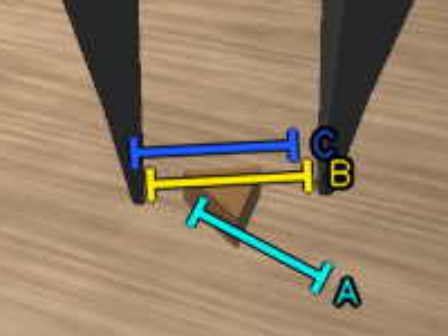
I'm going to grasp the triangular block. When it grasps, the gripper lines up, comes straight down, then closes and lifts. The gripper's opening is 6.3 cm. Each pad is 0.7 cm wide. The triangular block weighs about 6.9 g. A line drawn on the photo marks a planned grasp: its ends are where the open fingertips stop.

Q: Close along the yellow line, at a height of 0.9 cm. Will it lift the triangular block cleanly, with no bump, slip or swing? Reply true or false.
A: true
